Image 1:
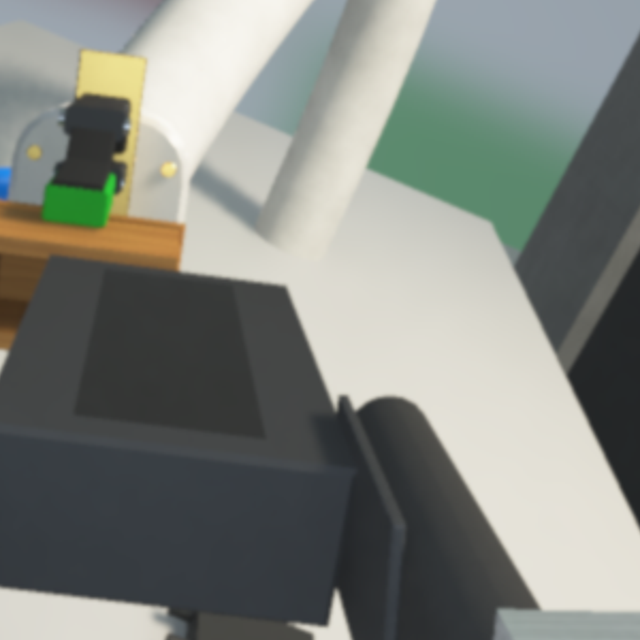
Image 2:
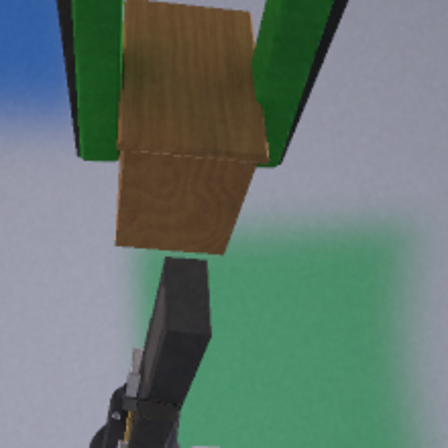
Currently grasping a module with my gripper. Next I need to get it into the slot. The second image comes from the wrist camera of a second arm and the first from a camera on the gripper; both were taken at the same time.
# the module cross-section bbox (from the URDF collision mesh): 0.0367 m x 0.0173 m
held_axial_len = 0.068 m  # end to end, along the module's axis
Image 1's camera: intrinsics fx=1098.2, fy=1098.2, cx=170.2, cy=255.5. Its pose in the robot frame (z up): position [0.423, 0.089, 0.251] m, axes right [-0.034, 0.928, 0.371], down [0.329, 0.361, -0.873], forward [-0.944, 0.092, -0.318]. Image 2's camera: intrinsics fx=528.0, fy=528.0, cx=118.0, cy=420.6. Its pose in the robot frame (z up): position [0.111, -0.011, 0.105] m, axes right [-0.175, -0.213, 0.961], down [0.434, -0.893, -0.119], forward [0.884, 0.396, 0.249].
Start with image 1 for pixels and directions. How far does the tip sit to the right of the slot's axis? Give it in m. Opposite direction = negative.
0.0206
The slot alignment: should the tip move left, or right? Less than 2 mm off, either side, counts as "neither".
left
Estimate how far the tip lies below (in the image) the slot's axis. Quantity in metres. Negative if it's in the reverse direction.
-0.0157
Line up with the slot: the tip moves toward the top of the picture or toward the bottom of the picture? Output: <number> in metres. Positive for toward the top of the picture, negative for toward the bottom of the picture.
-0.0157
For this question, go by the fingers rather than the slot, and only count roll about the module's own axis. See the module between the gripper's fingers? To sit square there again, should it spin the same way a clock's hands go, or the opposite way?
It should spin the opposite way to a clock's hands, by 6.8°.
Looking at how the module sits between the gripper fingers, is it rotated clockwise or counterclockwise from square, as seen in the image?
Clockwise
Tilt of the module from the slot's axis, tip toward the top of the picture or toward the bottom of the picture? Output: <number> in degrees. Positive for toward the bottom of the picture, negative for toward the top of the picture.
0.0
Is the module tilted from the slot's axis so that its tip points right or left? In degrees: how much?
0.0°
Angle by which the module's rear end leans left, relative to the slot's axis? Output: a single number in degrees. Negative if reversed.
0.0
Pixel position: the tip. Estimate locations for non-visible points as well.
(161, 321)
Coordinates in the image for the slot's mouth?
(68, 301)
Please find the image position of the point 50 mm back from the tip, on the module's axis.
(159, 454)
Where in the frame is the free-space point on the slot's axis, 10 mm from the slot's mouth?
(64, 315)
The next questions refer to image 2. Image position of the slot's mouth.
(169, 183)
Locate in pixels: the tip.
(187, 293)
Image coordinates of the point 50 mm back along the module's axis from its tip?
(167, 361)
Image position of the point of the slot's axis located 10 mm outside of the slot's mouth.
(163, 214)
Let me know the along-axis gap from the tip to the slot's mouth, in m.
0.0651 m
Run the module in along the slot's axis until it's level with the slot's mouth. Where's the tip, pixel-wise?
(234, 141)
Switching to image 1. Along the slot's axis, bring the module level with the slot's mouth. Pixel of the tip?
(163, 231)
